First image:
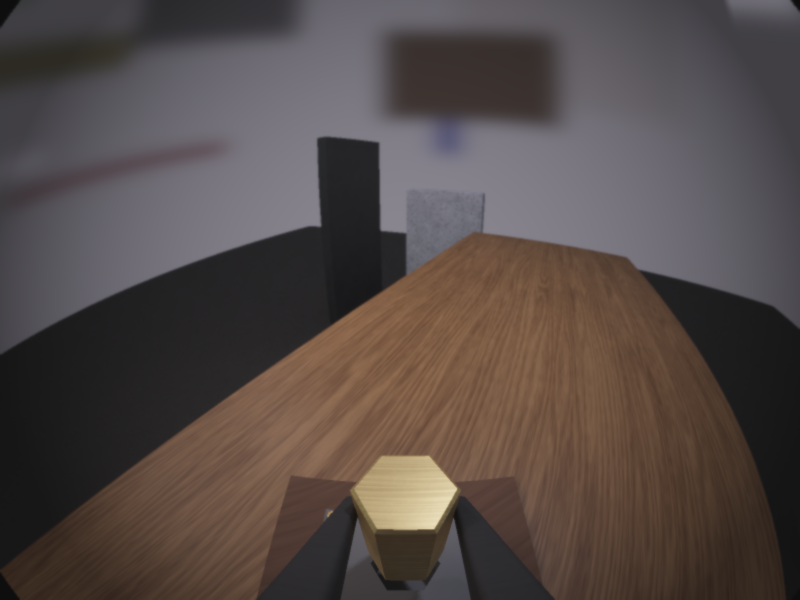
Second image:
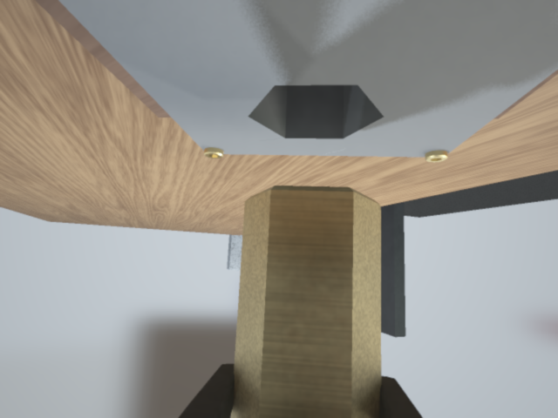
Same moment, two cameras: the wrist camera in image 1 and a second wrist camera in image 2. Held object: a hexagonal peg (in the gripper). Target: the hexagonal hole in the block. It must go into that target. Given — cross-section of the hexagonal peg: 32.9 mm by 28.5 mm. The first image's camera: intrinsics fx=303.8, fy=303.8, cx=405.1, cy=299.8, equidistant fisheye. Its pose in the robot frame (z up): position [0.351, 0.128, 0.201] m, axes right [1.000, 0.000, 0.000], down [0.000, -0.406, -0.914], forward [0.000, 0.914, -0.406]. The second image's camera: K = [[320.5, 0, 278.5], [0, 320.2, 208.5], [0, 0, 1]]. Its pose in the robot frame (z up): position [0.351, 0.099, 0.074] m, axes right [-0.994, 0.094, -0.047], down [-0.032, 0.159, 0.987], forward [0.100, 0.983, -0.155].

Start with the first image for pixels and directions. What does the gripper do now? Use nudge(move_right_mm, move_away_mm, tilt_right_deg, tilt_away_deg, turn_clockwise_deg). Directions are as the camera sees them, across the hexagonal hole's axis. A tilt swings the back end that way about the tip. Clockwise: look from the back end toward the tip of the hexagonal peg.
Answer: nudge(-0.1, 0.2, 0, 0, 0)
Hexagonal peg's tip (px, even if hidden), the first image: [405, 552]
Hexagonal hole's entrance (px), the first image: [405, 564]
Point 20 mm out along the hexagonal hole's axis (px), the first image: [405, 553]
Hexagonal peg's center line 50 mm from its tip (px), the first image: [405, 506]
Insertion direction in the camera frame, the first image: [0.00, 0.91, 0.41]
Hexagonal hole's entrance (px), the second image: [314, 116]
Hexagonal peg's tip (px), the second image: [311, 198]
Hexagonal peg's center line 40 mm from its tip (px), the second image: [306, 373]
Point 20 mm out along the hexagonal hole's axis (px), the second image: [312, 193]
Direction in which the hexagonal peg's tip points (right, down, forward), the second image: [0.05, -0.99, 0.15]
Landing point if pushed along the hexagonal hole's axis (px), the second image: [314, 116]
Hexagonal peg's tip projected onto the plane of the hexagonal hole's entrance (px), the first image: [405, 564]
